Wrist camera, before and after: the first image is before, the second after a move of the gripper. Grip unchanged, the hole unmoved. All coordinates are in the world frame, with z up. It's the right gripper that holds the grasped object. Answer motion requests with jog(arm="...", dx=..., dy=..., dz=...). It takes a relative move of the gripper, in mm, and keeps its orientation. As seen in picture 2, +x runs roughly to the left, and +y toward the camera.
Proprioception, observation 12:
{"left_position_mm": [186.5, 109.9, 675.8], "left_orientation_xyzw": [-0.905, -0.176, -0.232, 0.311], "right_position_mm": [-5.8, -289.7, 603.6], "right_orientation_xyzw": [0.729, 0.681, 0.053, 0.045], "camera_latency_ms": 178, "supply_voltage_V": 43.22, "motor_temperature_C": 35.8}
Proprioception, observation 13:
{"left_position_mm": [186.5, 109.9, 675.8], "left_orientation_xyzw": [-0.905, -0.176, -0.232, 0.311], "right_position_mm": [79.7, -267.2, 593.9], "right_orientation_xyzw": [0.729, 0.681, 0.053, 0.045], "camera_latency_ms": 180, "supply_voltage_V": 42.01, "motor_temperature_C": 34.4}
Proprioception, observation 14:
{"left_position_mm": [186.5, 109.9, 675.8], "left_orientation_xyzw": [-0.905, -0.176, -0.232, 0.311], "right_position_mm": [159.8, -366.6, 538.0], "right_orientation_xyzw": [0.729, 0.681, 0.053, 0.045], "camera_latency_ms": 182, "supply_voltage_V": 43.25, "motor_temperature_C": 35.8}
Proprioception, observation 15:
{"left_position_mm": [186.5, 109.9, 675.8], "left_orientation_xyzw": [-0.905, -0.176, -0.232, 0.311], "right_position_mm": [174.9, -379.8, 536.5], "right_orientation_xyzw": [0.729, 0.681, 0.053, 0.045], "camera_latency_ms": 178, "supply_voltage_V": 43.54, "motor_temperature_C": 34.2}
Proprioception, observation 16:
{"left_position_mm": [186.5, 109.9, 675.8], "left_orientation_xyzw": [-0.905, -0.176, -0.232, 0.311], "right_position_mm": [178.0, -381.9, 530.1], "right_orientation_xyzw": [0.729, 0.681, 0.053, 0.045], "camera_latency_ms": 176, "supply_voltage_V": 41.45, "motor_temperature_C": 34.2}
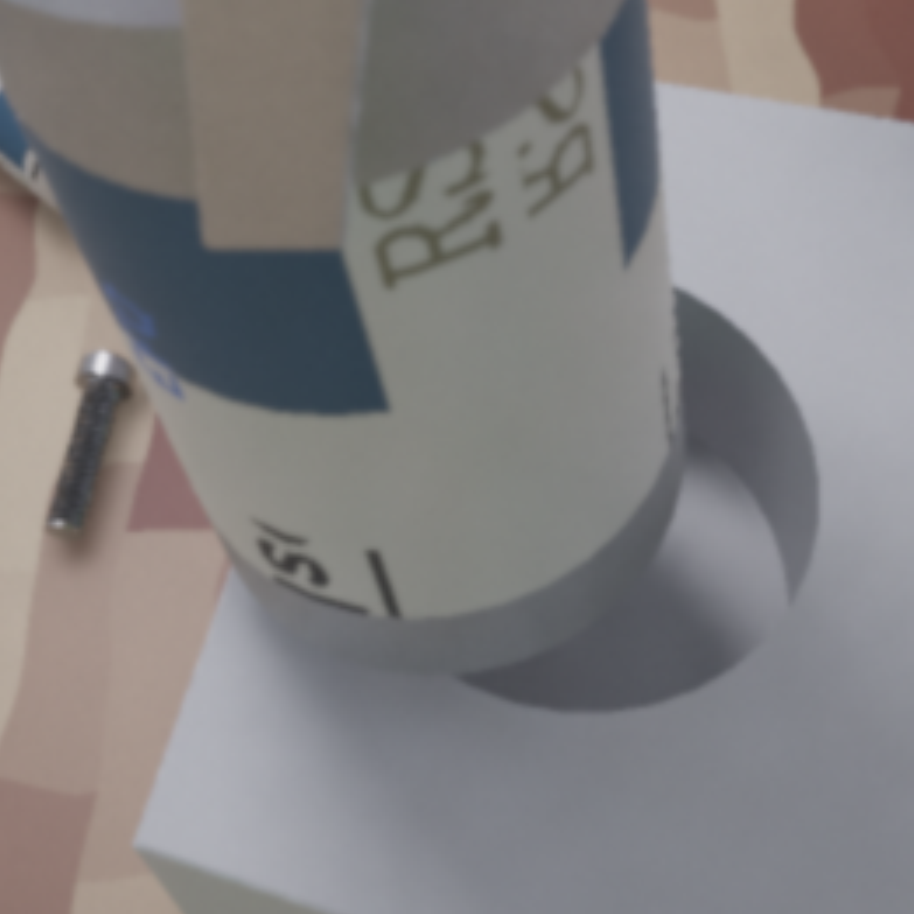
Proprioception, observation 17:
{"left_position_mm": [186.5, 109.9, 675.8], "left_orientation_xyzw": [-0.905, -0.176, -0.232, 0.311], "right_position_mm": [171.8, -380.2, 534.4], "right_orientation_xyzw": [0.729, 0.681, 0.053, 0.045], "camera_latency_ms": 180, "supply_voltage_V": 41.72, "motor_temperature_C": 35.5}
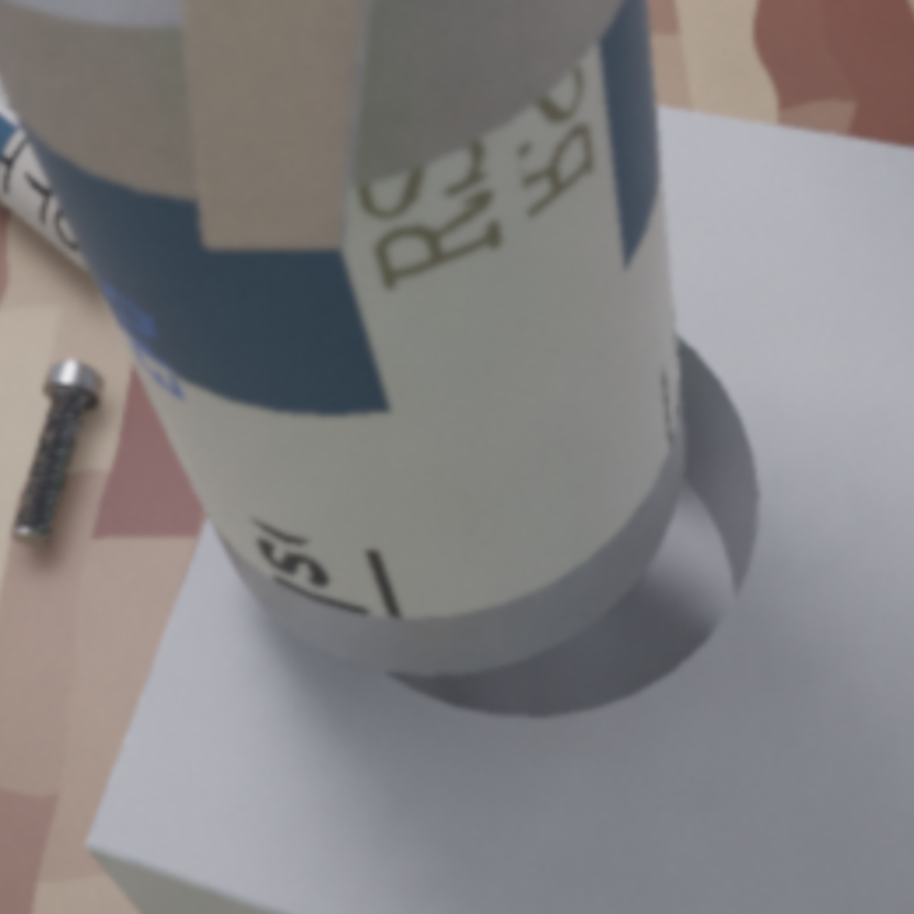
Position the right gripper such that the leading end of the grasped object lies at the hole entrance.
jog(arm="right", dx=-8.5, dy=-0.4, dz=-9.5)
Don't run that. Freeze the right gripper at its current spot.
jog(arm="right", dx=0.0, dy=0.0, dz=0.0)
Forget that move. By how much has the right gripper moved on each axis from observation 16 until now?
[-6.2, 1.7, 4.3]
